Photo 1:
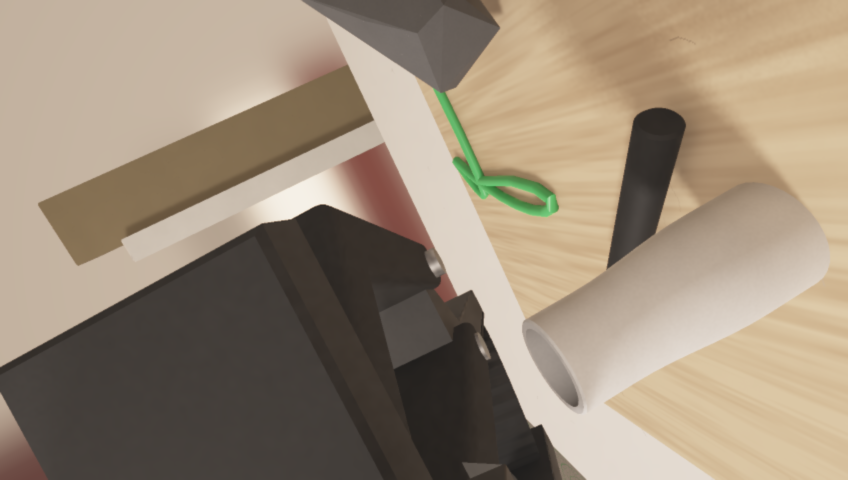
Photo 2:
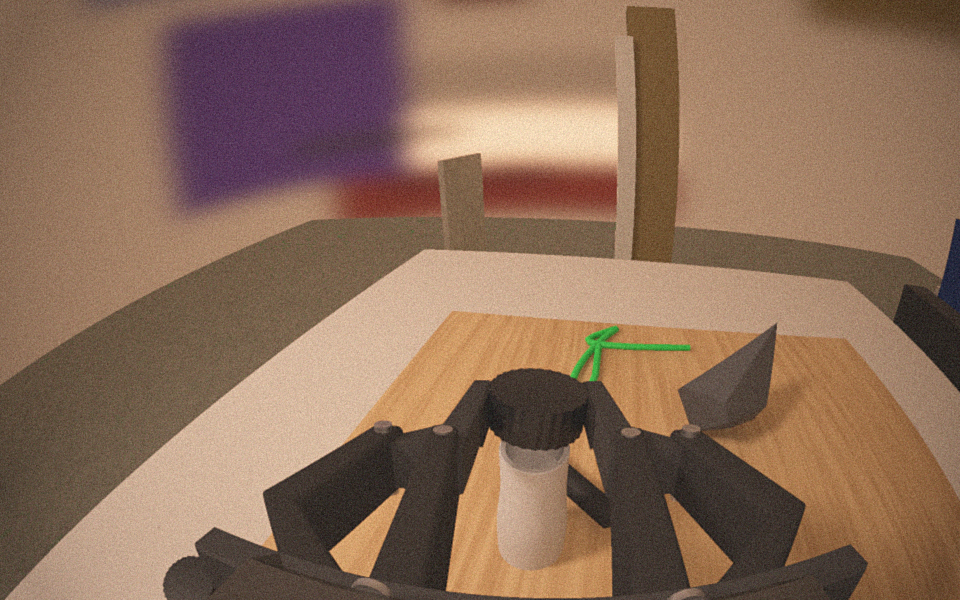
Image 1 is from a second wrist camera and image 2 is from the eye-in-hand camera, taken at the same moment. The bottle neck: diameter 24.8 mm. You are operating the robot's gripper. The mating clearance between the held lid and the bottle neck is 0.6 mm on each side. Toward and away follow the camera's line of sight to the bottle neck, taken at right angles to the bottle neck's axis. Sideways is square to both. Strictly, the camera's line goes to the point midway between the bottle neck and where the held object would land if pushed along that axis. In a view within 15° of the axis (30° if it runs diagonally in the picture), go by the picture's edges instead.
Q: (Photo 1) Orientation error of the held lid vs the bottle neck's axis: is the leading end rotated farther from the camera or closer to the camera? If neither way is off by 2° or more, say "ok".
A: Closer
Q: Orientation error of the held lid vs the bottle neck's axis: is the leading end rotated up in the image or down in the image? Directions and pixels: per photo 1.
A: Down
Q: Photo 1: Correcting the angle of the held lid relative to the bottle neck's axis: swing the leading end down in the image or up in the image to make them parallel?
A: Up
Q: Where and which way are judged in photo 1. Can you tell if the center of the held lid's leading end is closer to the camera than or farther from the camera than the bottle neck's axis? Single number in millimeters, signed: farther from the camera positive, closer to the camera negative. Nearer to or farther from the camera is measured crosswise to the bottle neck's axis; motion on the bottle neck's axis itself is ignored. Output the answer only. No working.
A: 1.1
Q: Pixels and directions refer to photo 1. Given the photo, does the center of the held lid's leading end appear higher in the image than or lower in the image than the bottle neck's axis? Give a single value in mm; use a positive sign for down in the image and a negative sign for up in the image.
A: -0.4
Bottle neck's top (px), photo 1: [550, 367]
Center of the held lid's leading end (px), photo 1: [510, 389]
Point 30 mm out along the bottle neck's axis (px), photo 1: [439, 434]
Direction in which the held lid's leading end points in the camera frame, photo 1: [0.93, -0.38, -0.01]
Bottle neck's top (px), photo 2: [534, 447]
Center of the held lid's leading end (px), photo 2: [535, 422]
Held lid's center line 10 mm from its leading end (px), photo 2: [538, 396]
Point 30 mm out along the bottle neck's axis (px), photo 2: [536, 378]
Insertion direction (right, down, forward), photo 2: [0.05, 0.91, 0.41]
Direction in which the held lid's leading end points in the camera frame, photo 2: [-0.06, 0.97, 0.25]
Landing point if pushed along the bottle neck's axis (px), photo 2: [534, 444]
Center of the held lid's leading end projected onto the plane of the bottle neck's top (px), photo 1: [548, 366]
